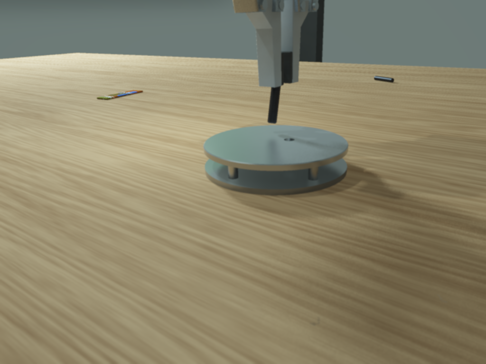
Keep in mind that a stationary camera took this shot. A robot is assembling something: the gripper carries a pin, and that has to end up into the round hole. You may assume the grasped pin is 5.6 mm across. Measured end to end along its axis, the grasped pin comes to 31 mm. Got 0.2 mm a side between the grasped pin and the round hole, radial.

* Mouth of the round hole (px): [289, 139]
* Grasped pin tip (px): [271, 123]
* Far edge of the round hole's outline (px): [289, 138]
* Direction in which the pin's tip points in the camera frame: [-0.10, 0.98, 0.18]
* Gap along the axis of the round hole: 5.4 mm
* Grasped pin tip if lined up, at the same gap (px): [289, 130]
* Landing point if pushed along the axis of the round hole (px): [271, 132]
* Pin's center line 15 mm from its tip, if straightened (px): [271, 97]

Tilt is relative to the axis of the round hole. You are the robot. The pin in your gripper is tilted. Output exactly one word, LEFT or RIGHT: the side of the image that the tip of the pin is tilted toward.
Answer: LEFT

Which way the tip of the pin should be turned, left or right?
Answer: It should be turned to the right.

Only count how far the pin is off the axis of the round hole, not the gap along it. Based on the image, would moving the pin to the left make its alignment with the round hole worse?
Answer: Yes

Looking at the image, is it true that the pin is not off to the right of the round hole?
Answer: Yes

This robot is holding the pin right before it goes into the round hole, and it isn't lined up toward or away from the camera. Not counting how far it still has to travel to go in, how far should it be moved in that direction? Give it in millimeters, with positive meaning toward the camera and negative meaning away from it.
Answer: +16.5 mm

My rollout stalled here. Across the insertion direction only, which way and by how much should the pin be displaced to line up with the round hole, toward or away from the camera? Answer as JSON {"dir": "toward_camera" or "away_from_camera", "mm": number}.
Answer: {"dir": "toward_camera", "mm": 16.5}

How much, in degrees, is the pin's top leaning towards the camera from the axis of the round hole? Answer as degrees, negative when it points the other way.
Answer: -11
